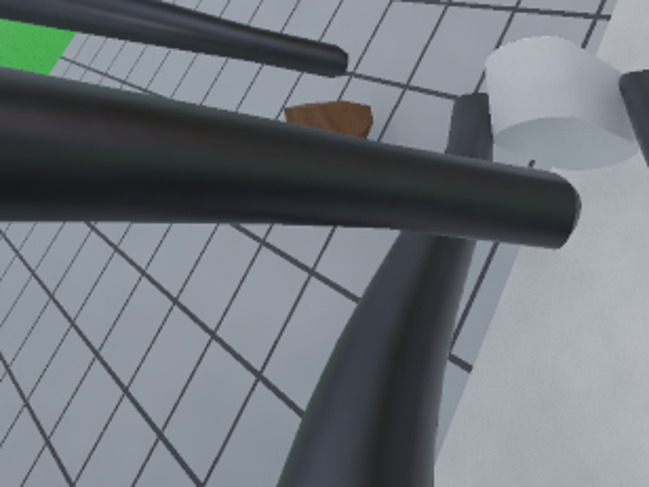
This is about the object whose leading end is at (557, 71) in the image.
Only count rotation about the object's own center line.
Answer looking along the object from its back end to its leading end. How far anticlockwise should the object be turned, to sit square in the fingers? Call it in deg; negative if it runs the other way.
-29

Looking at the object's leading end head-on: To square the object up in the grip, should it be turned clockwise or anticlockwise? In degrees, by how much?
Anticlockwise, 29°

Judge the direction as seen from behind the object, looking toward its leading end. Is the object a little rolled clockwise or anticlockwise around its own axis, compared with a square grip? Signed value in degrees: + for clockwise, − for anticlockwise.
-29
